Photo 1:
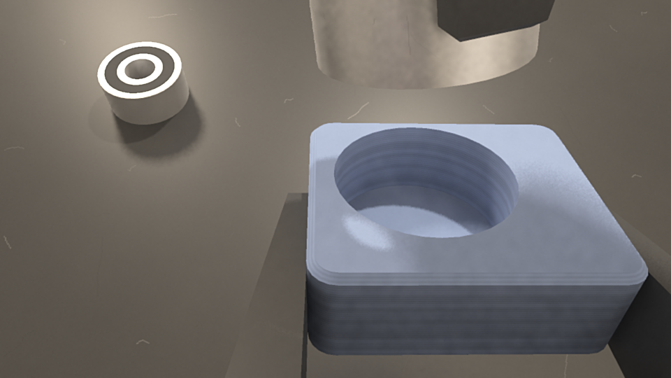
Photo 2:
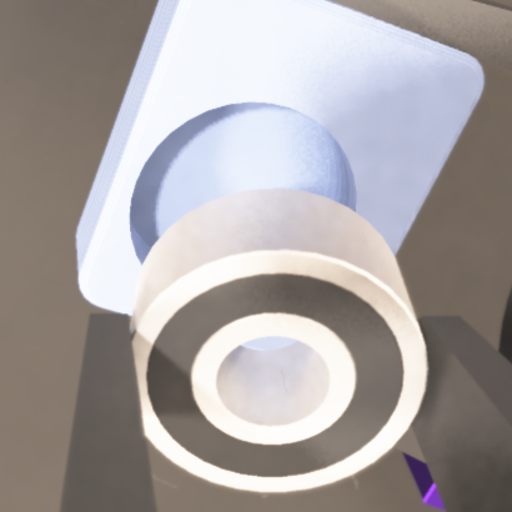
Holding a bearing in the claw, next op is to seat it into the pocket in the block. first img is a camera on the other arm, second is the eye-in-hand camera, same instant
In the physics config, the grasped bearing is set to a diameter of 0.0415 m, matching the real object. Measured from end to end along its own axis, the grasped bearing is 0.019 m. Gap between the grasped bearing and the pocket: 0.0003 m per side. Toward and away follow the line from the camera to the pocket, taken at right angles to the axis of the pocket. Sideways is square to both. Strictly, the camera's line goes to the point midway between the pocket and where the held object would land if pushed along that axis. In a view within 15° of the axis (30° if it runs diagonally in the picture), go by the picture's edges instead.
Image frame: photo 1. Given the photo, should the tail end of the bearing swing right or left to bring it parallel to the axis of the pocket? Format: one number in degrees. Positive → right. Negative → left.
9
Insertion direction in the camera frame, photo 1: [-0.02, 0.79, 0.61]
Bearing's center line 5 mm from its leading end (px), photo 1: (422, 24)
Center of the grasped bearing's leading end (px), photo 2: (266, 309)
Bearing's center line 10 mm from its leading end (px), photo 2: (269, 345)
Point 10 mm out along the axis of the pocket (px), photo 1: (430, 137)
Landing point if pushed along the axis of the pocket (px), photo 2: (232, 235)
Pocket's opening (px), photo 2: (242, 215)
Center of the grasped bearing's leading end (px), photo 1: (423, 50)
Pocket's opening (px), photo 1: (424, 174)
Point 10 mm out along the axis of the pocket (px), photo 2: (253, 236)

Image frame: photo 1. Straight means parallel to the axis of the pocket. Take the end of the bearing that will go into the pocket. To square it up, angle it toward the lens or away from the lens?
Away from the lens

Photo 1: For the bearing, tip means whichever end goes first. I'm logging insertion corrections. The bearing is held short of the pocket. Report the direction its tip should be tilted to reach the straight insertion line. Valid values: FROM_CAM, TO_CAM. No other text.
FROM_CAM
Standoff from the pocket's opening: 29.8 mm
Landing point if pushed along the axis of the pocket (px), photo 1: (406, 174)

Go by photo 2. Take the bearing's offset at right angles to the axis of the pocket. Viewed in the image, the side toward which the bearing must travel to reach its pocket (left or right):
Right

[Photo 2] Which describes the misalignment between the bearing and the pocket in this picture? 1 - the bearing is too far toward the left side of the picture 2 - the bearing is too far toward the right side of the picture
1

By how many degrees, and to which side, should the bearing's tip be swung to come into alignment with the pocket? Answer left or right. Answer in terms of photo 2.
10 degrees, left

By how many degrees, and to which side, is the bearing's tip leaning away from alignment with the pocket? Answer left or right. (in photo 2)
10 degrees, right
